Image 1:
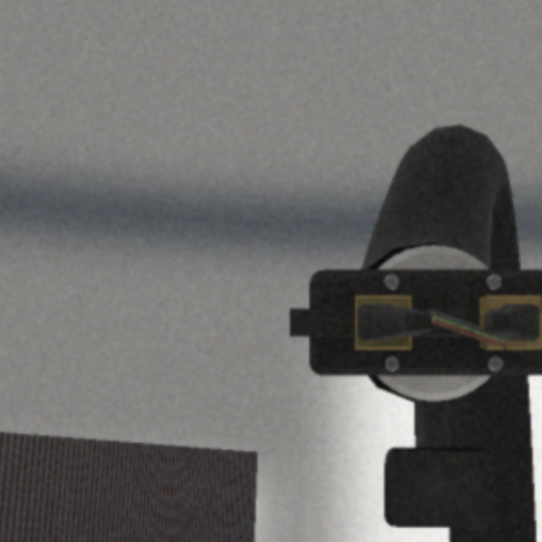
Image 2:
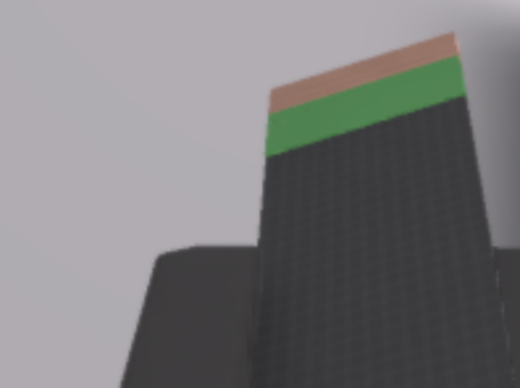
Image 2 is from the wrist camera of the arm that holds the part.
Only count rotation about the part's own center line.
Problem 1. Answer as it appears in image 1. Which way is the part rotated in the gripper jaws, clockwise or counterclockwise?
clockwise
